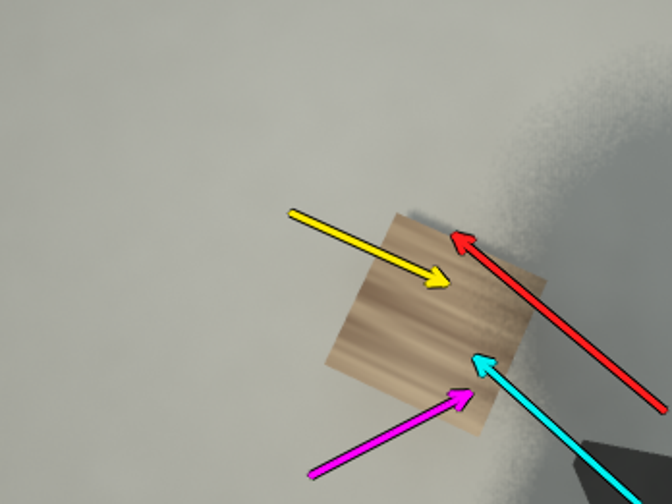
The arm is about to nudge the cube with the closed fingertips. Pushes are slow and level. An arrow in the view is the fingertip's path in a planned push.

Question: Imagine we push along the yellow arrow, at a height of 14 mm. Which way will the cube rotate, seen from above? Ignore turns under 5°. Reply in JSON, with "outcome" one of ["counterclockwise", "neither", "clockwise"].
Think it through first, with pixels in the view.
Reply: The push goes from (291, 213) to (445, 283).
In the view, it goes mostly right.
The center of mass is at (439, 325).
The push's line passes above the center of mass.
Pushing right, above the center of mass, turns it clockwise.
Answer: {"outcome": "clockwise"}
